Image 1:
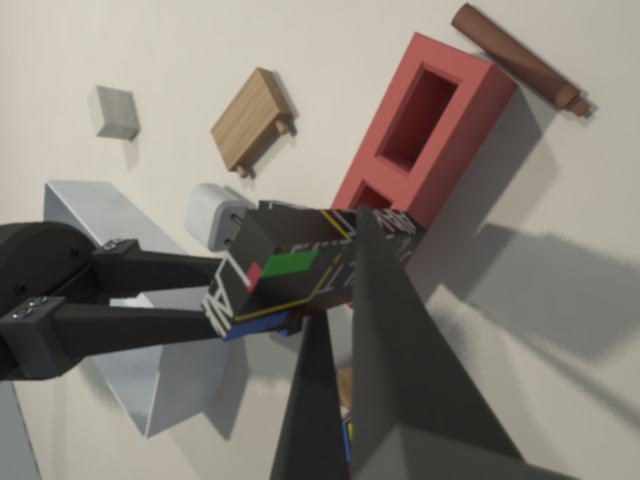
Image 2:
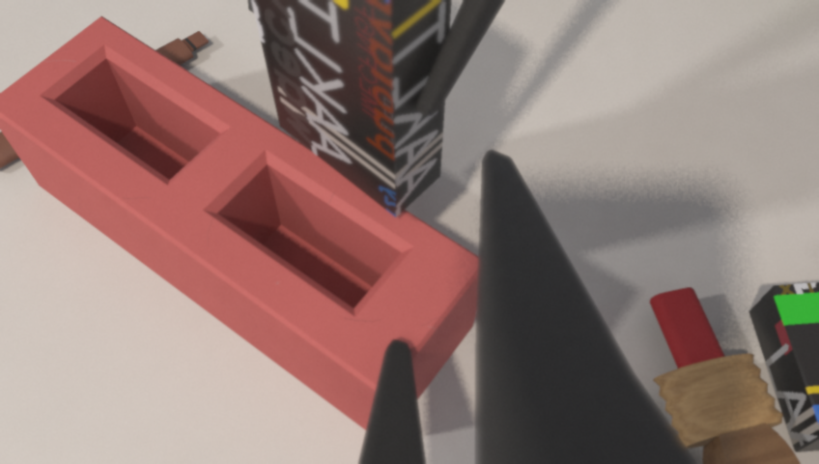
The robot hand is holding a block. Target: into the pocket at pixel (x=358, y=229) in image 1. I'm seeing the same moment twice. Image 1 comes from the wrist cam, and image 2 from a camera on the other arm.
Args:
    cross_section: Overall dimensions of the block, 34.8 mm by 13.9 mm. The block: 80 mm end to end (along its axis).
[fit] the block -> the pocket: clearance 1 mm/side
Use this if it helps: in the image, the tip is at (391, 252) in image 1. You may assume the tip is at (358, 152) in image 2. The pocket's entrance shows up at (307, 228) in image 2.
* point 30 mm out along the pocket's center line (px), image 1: (314, 233)
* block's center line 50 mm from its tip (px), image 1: (311, 266)
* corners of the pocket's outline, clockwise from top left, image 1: (363, 183), (390, 203), (352, 272), (329, 251)
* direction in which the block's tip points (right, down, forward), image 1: [0.64, -0.06, 0.77]
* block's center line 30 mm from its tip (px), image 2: (349, 55)
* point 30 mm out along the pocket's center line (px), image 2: (292, 141)
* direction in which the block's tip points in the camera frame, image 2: [0.00, 0.51, 0.86]
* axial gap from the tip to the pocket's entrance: 2.6 mm
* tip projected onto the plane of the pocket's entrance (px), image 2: (359, 159)
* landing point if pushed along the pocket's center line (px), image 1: (394, 251)
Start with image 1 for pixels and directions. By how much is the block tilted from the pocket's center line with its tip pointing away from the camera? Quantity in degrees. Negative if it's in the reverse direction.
0
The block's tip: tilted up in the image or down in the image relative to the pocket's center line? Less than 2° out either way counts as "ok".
ok
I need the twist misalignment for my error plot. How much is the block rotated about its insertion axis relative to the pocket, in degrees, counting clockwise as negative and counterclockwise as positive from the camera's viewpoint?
-6°
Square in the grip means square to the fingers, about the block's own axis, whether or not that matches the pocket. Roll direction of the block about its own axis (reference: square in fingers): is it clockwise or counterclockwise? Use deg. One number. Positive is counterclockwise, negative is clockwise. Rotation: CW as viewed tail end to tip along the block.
-6
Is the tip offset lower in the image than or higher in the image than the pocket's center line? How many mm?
lower, 12.1 mm
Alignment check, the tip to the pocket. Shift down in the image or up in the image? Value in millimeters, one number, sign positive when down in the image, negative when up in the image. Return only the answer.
-12.1
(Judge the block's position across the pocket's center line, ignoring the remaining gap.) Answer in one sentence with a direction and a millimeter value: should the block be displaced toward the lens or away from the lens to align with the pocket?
It should be displaced 16.3 mm away from the lens.
